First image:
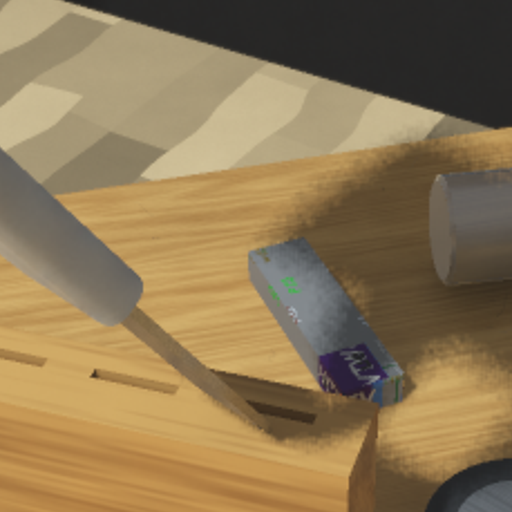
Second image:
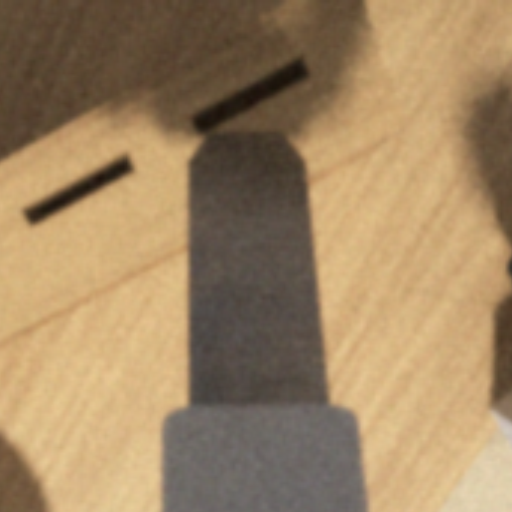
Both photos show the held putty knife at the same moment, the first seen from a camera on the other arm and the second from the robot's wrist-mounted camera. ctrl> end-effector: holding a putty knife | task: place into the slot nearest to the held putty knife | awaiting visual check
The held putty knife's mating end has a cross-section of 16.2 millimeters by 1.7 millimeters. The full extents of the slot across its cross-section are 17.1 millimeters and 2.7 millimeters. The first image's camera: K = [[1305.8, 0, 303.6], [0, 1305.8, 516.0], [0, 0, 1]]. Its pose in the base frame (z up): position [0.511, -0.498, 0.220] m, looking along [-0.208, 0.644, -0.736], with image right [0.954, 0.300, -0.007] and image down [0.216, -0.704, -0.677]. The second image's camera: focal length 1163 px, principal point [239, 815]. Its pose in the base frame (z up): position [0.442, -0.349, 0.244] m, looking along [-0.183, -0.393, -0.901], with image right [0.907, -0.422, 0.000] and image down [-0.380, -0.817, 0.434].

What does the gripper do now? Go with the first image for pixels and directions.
Swing the putty knife's tail end 21 deg right and 25 deg away from the camera, pivoting on its leading end. Roll it 25 deg counterclockwise, as seen from its tail end. Shift the putty knife 4 mm right and 3 mm away from the camera. Then guide it straight in.

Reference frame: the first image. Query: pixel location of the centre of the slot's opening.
[270, 410]

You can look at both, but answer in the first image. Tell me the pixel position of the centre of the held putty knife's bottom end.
[250, 419]

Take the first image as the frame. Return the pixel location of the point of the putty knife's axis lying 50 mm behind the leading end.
[118, 307]

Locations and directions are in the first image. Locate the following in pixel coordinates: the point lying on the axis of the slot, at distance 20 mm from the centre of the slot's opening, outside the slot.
[267, 324]

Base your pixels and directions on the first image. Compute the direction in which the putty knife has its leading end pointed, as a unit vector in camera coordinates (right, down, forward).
[0.35, 0.26, 0.90]

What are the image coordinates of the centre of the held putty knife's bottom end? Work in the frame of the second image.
[244, 135]

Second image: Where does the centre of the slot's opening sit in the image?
[249, 96]

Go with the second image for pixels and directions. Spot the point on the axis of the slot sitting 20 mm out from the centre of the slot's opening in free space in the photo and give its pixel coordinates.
[251, 77]

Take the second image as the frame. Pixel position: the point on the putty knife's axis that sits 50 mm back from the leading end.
[256, 370]

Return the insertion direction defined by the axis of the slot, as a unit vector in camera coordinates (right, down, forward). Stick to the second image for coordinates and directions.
[0.00, -0.43, 0.90]

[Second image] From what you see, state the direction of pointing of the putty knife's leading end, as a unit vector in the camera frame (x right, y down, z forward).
[-0.03, -0.85, 0.53]

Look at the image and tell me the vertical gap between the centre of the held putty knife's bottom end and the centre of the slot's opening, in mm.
1 mm

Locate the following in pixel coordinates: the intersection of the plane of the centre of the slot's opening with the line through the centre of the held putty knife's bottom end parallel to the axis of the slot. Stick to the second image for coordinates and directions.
[244, 135]

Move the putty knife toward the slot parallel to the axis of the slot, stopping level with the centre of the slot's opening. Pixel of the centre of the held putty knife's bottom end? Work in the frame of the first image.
[250, 421]
